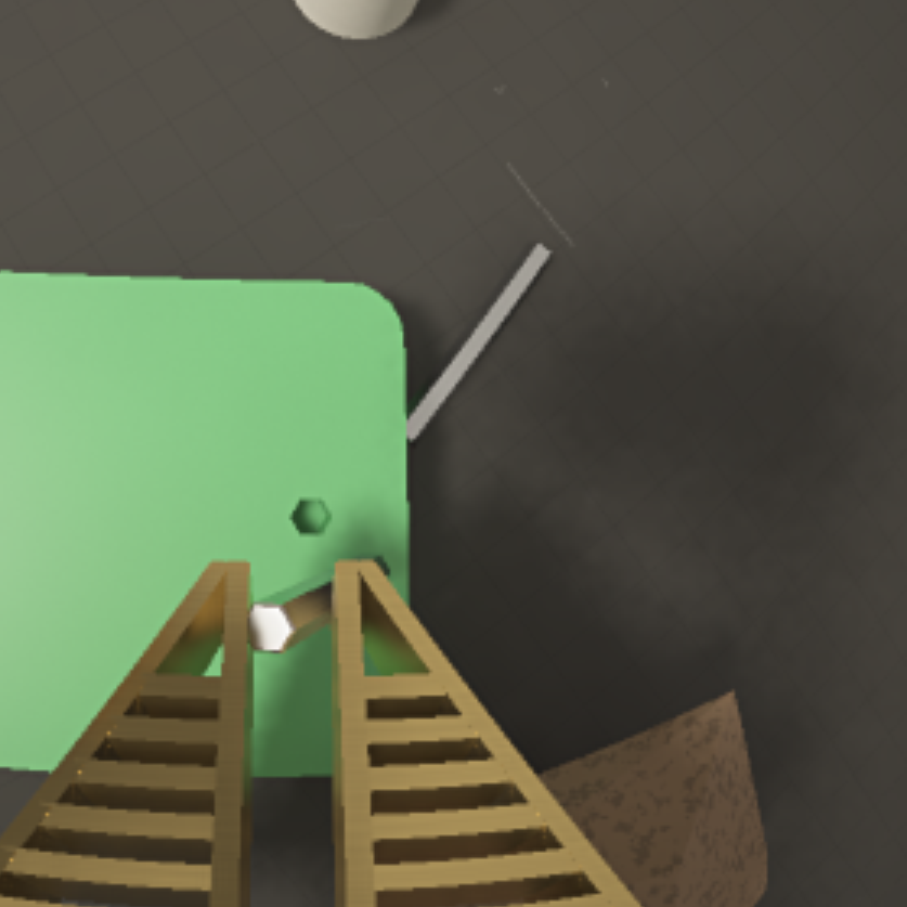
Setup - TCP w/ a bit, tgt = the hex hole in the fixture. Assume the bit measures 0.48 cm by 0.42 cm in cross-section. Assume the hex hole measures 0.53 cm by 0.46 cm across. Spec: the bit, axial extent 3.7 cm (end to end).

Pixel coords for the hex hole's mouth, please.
(311, 517)

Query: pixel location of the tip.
(371, 571)

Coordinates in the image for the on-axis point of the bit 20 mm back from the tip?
(324, 597)

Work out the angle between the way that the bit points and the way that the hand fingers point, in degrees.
58

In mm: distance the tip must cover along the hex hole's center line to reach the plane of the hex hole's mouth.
Can't tell exactly from nearly end-on: probably 0 to 9 mm. A look from the side would settle it.

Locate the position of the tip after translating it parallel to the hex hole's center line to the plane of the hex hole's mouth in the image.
(364, 567)

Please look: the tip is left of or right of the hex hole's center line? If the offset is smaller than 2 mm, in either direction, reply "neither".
right

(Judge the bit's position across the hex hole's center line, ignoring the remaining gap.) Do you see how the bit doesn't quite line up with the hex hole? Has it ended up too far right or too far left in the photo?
It's ended up too far right.

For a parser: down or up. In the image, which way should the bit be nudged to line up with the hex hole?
up

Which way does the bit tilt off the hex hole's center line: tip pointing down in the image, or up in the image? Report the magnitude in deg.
2° up

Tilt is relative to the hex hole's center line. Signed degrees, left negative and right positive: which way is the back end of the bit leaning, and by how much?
-24°
